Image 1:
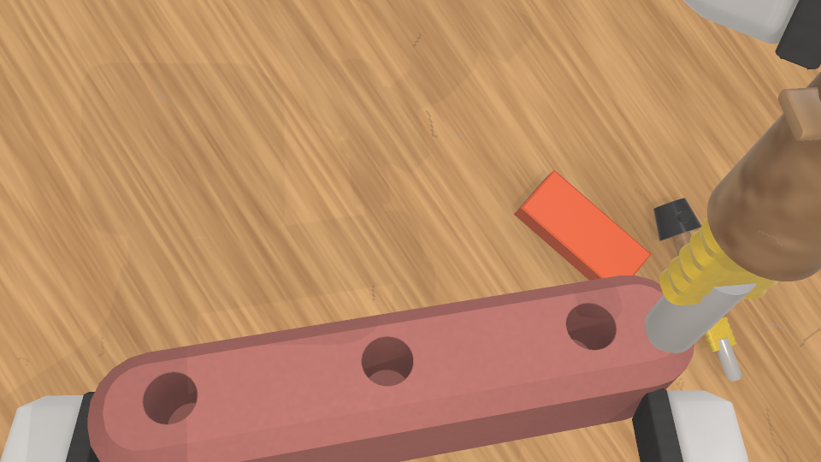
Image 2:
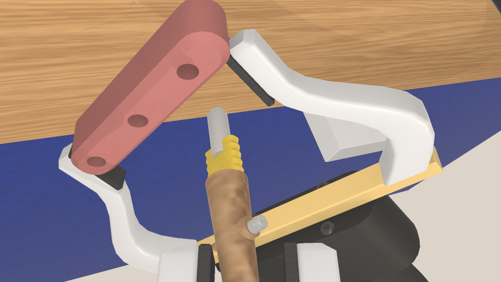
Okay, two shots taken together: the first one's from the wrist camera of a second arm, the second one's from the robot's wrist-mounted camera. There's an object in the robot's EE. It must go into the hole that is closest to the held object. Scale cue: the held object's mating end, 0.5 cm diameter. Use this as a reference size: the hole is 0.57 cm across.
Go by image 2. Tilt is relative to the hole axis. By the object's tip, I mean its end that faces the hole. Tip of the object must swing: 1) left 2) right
2

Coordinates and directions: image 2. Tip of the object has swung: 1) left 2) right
1

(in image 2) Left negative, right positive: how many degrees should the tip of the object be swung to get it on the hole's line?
2°

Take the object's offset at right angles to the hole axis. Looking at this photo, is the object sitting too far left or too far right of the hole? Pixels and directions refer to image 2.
It's sitting too far right.

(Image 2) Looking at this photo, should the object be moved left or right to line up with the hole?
It should be moved left.

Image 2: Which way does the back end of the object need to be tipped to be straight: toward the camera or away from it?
The back end needs to be tipped away from the camera.

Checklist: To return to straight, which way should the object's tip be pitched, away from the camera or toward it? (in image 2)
The tip should be pitched 2° toward the camera.

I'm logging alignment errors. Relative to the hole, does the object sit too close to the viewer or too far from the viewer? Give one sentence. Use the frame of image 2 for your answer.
It sits too far from the viewer.
